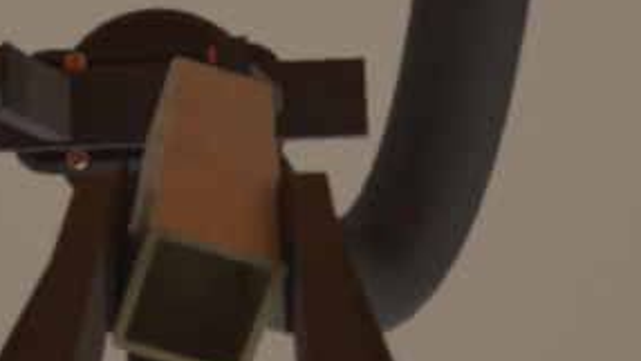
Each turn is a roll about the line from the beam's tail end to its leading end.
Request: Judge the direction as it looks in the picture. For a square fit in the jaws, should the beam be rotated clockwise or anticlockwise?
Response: Anticlockwise
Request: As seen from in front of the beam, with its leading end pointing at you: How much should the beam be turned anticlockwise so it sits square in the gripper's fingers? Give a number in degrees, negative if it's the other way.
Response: -18.0
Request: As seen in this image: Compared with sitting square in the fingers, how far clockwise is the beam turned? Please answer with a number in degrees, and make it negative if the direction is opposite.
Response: 18.0
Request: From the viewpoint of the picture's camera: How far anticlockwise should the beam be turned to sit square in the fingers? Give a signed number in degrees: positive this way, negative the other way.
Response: 18.0
